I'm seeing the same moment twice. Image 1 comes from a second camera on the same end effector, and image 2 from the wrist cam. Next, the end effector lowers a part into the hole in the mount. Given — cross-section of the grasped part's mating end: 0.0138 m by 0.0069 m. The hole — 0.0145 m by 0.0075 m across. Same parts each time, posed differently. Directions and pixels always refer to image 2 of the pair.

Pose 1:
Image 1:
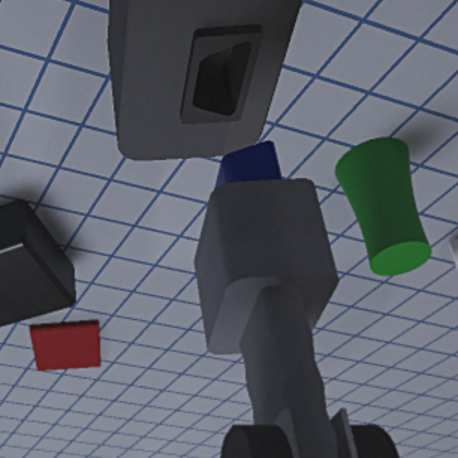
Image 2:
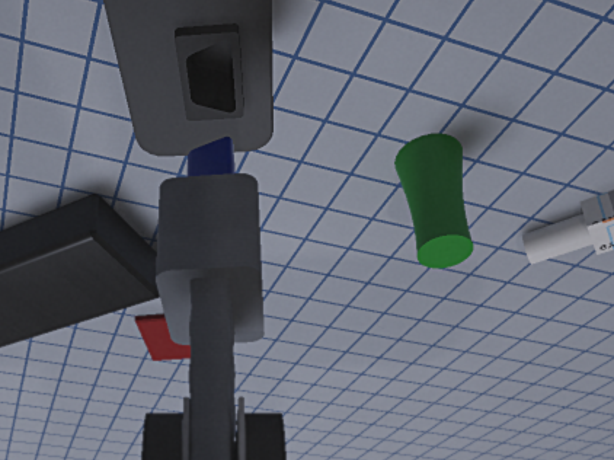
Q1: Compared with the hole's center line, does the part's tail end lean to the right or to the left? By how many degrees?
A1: 0°
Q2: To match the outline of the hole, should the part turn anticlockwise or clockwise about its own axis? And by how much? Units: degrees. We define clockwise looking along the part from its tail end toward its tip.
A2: 0°
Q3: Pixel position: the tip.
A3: (212, 170)

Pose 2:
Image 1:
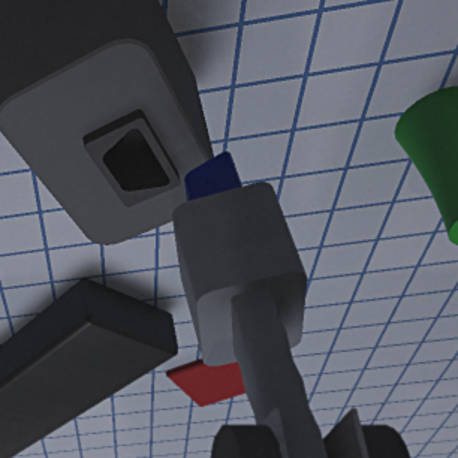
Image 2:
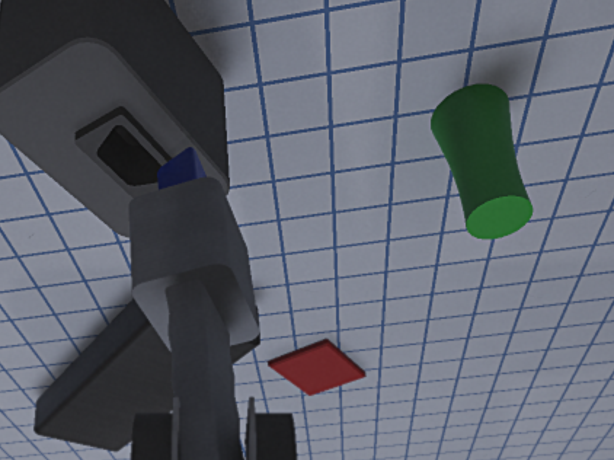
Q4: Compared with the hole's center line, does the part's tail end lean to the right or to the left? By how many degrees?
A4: 3° right
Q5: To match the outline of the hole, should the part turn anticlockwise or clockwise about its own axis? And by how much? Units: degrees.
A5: 16° anticlockwise
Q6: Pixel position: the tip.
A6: (186, 182)

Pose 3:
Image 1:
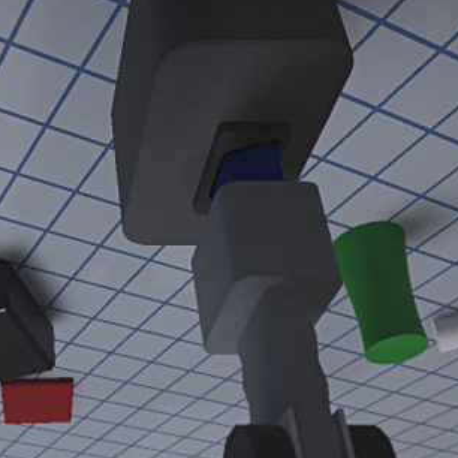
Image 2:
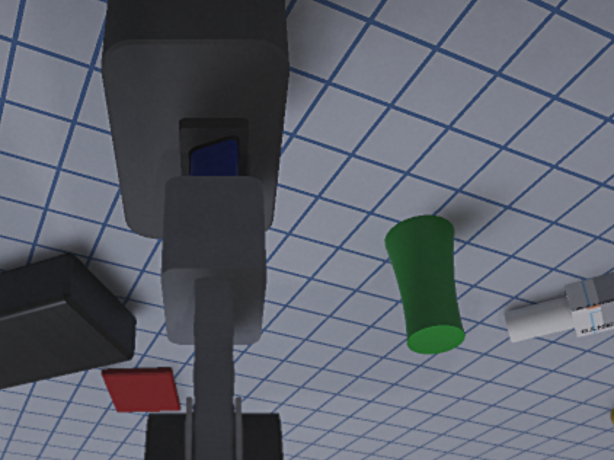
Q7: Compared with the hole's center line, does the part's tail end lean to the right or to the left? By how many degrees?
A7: 0°
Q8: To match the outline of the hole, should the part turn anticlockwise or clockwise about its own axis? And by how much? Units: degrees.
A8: 0°
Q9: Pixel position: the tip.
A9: (213, 171)

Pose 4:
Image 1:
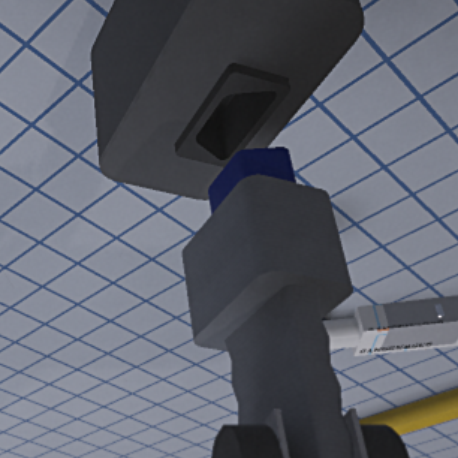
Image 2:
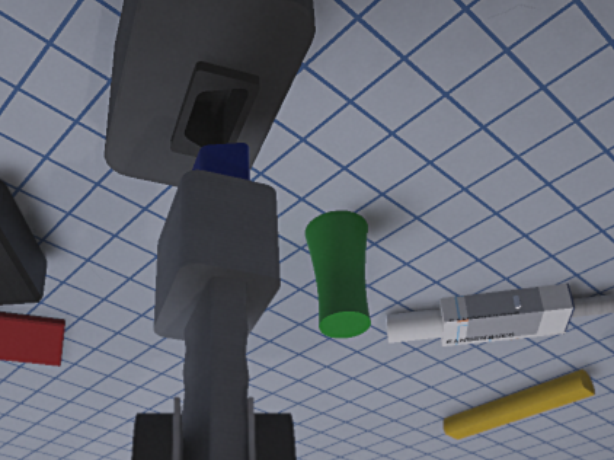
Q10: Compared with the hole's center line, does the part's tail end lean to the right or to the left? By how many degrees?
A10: 0°
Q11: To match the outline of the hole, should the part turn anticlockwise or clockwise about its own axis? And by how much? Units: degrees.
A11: 0°
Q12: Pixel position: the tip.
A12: (214, 169)

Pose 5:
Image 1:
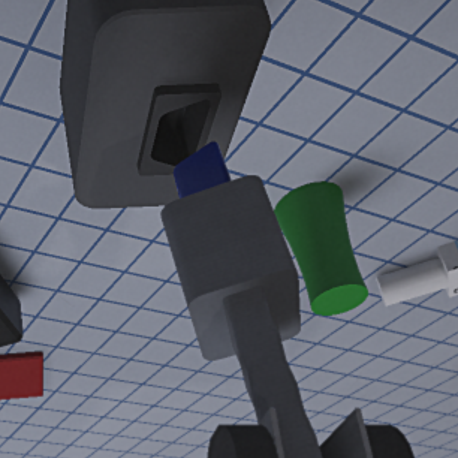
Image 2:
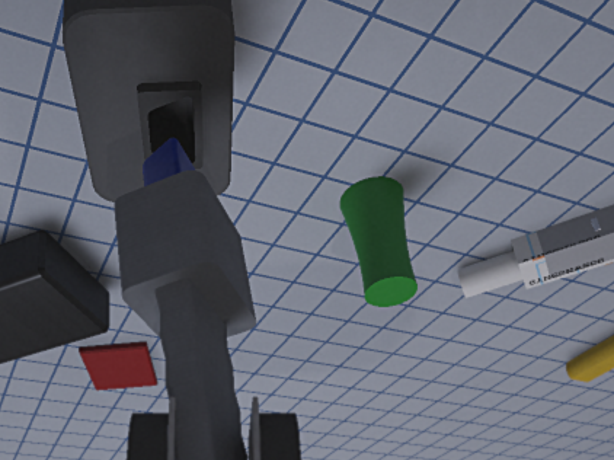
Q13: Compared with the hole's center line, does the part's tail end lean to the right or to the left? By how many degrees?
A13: 4° right
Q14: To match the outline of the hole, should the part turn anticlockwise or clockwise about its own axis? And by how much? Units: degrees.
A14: 22° clockwise
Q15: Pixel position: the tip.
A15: (173, 173)

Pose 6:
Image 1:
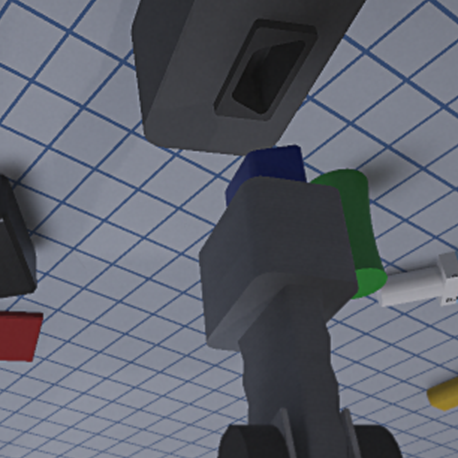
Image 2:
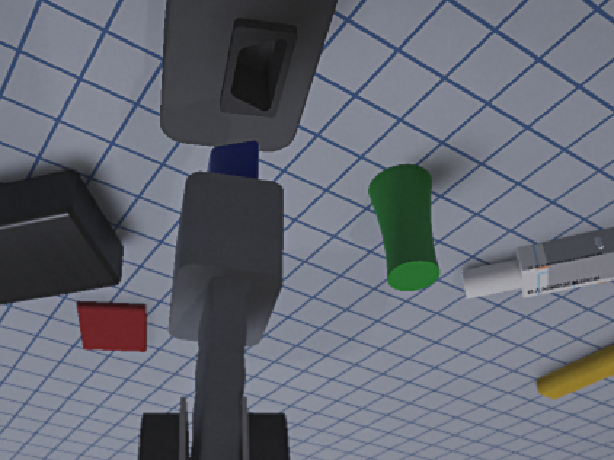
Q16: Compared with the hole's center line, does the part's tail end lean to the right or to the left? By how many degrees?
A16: 3° left
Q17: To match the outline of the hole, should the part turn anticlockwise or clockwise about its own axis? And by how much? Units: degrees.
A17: 0°
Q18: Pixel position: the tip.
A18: (229, 170)
